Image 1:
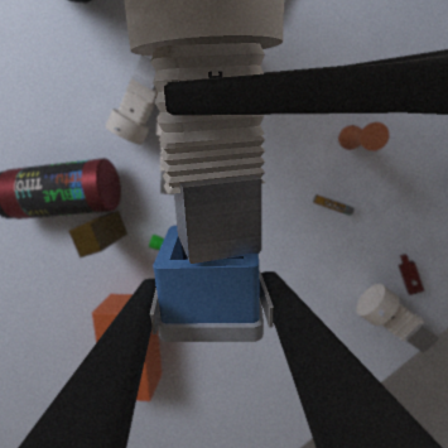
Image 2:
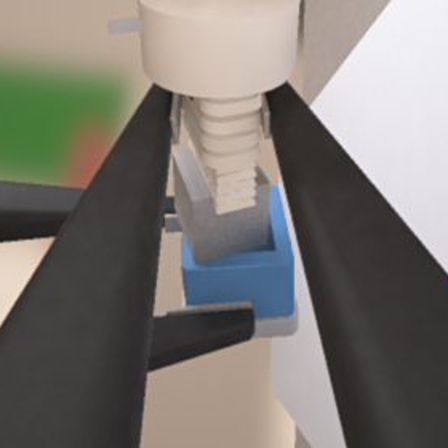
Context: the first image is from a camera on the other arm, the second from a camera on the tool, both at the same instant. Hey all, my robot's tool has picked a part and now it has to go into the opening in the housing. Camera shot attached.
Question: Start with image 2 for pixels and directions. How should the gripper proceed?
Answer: Swing the part's back end 3° left, pivoting on its tip. Turn it 17° clockwise, as seen from its back end. Shift the part 5.3 mm right and 3.4 mm farther from the camera. Then slide it straight in.

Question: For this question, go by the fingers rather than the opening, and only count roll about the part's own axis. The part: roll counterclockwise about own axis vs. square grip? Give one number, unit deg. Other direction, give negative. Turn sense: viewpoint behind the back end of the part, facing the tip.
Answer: +17

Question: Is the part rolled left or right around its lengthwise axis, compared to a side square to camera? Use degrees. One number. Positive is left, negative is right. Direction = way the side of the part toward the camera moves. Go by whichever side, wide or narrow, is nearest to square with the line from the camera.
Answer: -19
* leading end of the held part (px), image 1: (216, 245)
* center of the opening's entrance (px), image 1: (208, 242)
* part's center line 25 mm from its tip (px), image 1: (213, 176)
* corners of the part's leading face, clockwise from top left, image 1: (179, 238), (237, 230), (259, 253), (191, 264)
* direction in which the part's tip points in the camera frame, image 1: [0.05, 0.92, 0.38]
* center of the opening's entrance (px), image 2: (234, 222)
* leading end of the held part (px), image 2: (218, 227)
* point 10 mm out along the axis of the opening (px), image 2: (232, 199)
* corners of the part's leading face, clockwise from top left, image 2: (176, 211), (238, 196), (264, 245), (195, 264)
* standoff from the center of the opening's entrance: 1.5 mm
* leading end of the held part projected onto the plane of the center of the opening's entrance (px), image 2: (219, 231)
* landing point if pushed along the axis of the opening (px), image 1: (217, 249)

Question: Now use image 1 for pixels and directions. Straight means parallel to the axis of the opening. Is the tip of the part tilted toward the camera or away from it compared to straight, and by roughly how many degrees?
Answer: Toward the camera, 3°
